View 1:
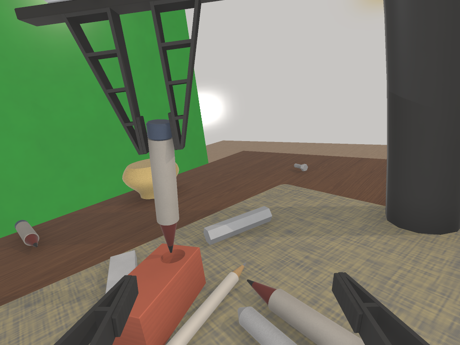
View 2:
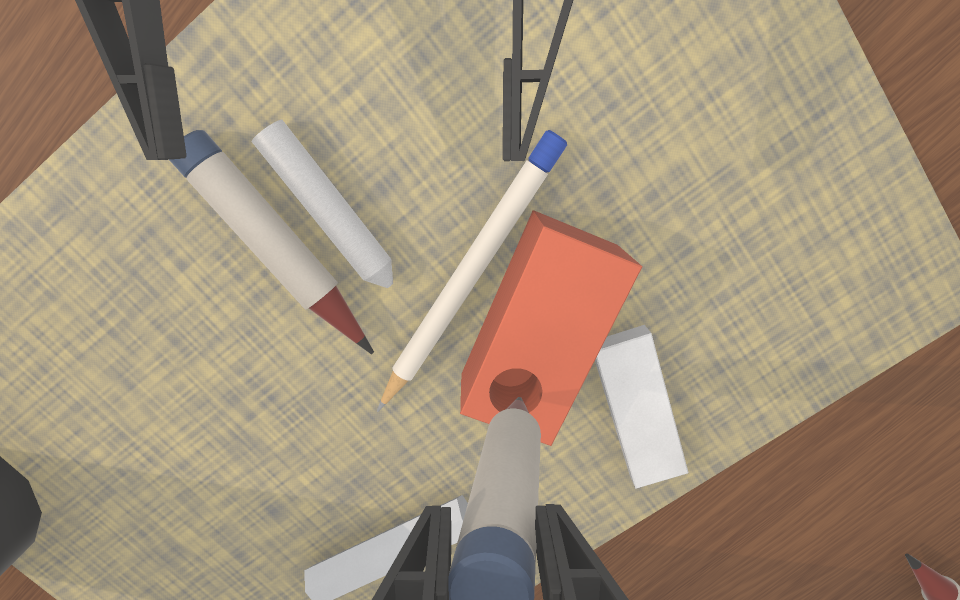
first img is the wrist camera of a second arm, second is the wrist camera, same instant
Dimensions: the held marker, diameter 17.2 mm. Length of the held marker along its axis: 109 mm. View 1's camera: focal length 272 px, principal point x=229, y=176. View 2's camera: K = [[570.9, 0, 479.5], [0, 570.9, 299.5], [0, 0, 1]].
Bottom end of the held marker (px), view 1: x=171, y=252
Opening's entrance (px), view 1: x=172, y=256
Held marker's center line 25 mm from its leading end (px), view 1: x=168, y=227
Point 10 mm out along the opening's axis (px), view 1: x=170, y=245
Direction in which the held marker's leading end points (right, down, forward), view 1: [-0.01, 0.91, 0.41]
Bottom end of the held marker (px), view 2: x=519, y=399
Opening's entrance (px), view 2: x=515, y=392
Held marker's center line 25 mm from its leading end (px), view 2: x=515, y=424
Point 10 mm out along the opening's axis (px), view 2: x=517, y=405
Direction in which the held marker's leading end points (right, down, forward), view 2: [0.12, -0.18, 0.98]
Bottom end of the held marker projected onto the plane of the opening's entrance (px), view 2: x=518, y=395
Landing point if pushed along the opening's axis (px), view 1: x=171, y=255
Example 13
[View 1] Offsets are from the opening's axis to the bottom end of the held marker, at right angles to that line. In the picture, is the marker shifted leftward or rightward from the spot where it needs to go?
It's shifted leftward.
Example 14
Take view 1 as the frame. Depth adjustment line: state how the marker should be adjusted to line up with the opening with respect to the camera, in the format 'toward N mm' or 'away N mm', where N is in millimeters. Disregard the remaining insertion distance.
toward 1.4 mm
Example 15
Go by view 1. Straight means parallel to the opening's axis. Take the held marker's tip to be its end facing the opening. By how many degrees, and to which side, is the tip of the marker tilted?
5° to the left
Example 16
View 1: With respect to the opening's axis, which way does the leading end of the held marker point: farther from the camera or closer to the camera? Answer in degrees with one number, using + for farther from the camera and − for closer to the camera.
9
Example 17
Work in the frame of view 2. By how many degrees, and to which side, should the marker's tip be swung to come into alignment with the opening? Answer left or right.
7 degrees, left
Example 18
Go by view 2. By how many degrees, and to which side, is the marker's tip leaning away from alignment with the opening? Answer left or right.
7 degrees, right
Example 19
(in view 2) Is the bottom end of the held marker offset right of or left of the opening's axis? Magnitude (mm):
1.0 mm right
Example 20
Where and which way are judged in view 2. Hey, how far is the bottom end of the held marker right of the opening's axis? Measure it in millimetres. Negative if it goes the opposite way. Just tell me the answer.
1.0
